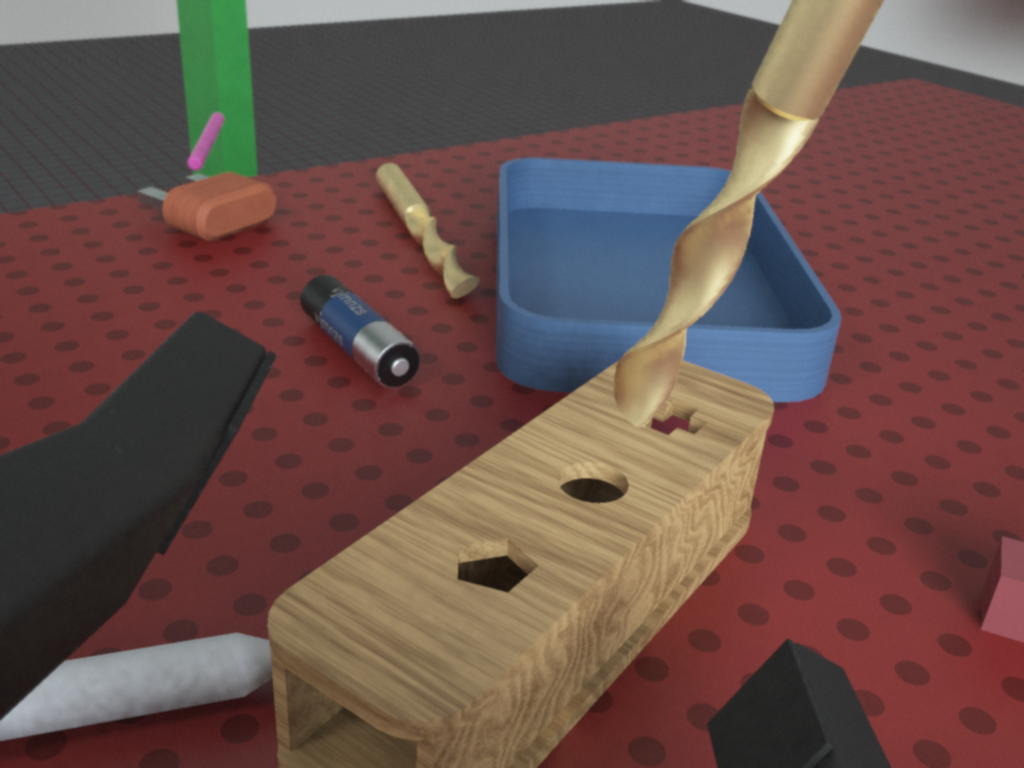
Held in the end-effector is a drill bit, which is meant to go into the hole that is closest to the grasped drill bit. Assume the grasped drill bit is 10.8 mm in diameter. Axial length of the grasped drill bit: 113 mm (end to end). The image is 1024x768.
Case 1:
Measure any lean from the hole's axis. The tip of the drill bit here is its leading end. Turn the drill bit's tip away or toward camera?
toward
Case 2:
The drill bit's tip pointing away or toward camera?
away
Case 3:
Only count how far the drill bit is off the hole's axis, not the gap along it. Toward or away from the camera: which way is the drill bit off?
Away from the camera
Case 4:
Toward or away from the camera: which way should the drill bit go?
Toward the camera
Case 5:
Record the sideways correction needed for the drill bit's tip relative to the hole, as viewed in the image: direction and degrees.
Right, 15°
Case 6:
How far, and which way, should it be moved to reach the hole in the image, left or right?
4.9 mm left
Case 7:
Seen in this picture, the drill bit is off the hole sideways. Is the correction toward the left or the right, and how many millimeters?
Toward the left, 4.9 mm
